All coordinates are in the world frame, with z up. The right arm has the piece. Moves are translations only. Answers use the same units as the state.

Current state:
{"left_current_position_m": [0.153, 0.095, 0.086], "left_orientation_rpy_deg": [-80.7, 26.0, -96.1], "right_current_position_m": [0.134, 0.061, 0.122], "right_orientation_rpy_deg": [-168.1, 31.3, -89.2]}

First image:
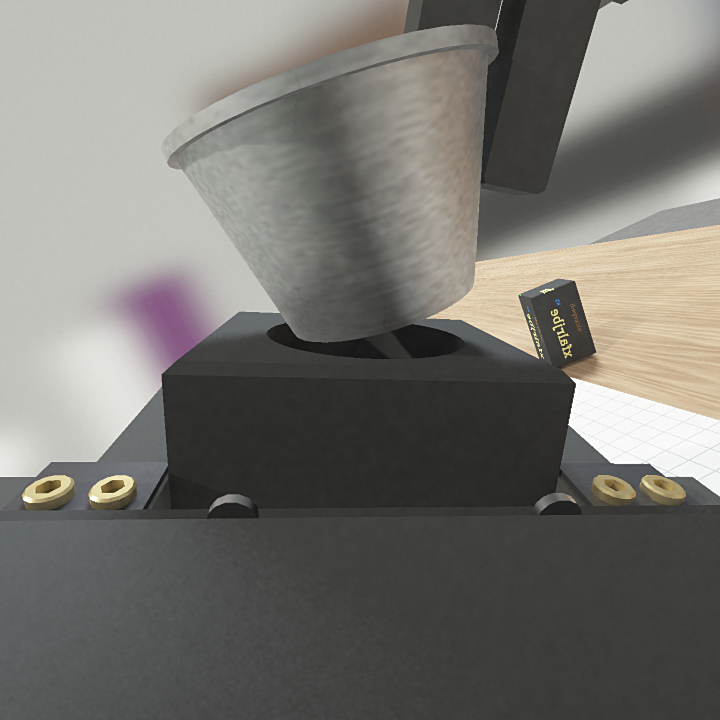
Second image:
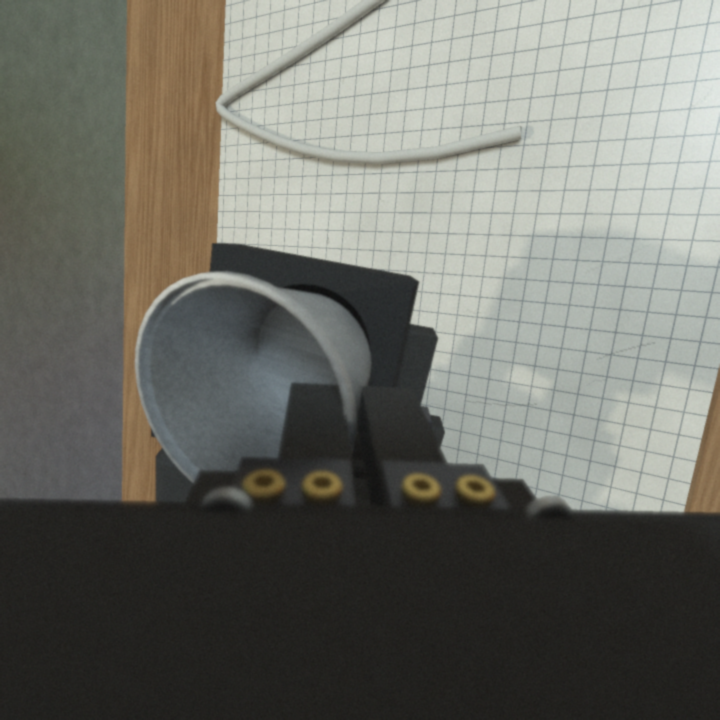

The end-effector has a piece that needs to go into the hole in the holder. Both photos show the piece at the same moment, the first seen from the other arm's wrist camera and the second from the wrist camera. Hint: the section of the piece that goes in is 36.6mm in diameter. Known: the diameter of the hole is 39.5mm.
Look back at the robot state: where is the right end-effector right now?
[0.134, 0.061, 0.122]

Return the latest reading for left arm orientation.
[-80.7, 26.0, -96.1]
